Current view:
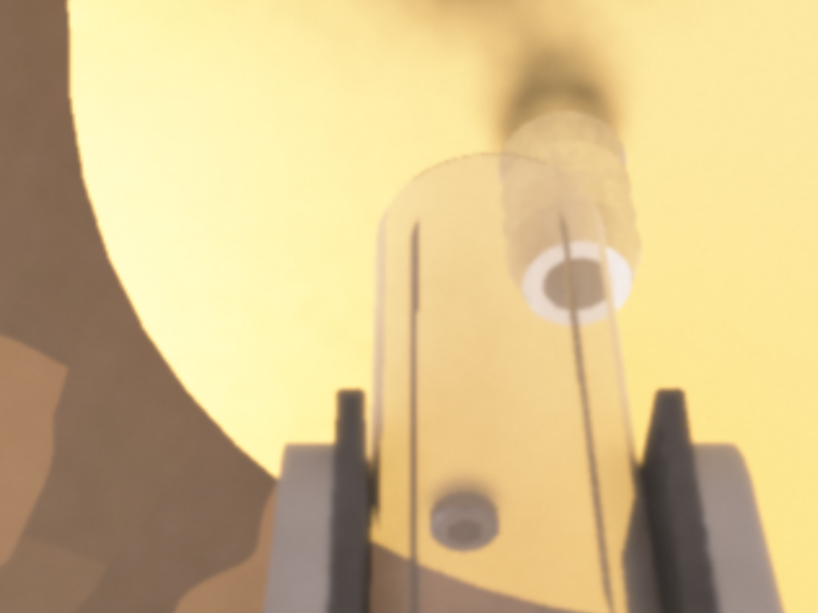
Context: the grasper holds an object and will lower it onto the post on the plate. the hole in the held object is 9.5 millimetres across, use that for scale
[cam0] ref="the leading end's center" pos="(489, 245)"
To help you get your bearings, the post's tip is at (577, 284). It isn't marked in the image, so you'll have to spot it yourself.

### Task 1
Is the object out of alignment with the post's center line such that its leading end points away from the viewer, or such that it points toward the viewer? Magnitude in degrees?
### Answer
0°

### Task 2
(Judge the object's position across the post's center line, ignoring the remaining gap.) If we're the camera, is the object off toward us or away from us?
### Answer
toward us

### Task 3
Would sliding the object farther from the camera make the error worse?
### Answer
No

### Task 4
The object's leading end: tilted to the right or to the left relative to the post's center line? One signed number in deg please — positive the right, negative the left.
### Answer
0

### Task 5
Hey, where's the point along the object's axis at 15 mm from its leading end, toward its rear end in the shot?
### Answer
(499, 421)

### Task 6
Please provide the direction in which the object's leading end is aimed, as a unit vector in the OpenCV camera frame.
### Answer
[0.00, -0.70, 0.72]

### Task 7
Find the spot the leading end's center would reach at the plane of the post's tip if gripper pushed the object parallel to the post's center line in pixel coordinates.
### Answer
(486, 195)

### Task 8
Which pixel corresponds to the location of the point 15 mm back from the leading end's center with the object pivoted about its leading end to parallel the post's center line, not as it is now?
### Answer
(500, 422)

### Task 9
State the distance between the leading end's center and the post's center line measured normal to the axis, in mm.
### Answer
9
